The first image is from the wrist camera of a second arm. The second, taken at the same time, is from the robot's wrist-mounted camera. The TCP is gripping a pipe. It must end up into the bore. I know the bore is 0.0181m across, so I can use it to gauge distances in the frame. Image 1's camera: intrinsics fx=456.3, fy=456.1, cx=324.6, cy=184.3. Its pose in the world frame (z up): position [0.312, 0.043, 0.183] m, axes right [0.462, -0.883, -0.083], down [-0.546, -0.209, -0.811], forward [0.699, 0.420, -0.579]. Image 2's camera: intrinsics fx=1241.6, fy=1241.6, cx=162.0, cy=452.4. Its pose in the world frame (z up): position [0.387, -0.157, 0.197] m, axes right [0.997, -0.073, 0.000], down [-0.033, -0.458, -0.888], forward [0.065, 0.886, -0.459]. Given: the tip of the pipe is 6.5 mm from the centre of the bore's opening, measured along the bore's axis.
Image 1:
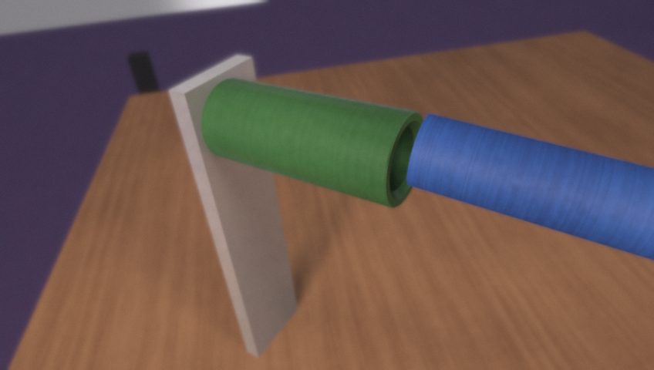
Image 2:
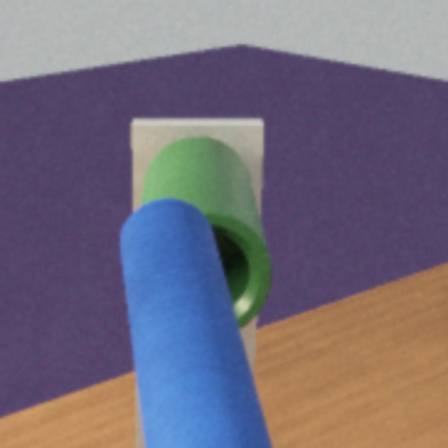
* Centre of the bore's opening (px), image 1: (407, 160)
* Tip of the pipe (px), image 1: (419, 150)
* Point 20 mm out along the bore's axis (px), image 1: (481, 178)
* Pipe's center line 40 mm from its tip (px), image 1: (603, 200)
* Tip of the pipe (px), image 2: (166, 242)
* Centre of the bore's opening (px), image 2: (205, 277)
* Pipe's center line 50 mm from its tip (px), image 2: (192, 372)
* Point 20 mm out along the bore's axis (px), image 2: (208, 313)
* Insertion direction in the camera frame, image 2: [0.00, -0.46, 0.89]
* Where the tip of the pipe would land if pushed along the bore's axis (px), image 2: (166, 232)
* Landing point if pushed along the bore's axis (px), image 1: (395, 144)
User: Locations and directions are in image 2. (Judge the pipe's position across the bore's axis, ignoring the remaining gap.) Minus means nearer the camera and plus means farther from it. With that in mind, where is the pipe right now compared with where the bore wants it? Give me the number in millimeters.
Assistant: -10 mm
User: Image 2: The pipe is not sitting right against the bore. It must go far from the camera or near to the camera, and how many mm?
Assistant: Far from the camera, by 10 mm.
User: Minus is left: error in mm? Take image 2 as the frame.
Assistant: -7 mm
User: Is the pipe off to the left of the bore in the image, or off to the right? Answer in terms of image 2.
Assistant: It's off to the left.
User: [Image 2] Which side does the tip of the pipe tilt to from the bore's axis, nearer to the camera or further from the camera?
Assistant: Nearer
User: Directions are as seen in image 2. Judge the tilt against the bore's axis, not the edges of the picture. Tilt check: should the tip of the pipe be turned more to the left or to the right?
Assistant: right
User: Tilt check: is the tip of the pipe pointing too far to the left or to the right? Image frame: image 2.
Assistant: left
